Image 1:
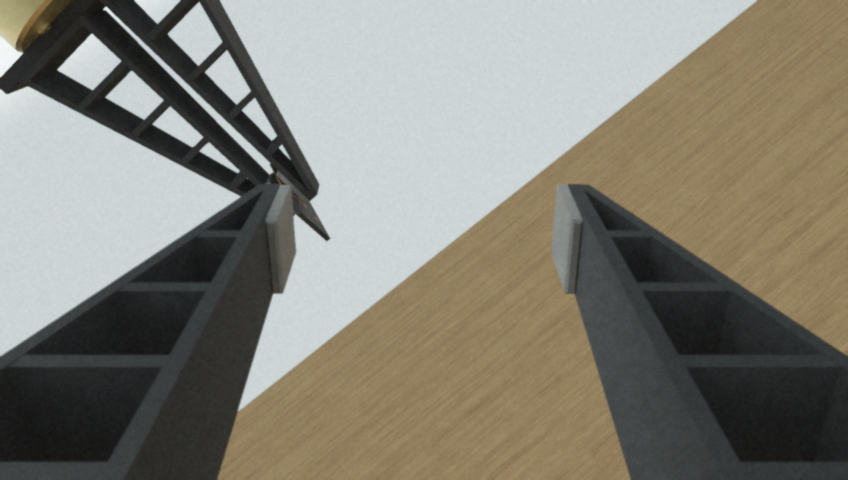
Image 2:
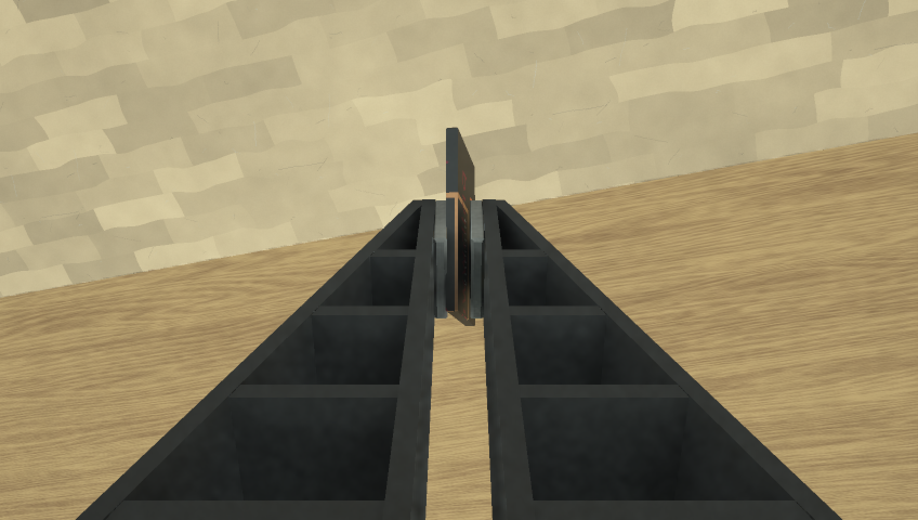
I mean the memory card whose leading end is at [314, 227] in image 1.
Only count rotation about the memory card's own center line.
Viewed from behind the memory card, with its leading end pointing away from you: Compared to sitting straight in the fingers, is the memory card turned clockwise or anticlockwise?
anticlockwise

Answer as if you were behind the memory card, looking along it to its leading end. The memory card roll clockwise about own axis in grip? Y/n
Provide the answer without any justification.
no

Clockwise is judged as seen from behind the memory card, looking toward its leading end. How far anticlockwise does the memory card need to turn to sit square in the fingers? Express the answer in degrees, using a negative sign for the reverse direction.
-8

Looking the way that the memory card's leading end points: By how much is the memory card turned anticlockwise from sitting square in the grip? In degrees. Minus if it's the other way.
+8

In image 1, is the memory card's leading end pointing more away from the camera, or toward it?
toward
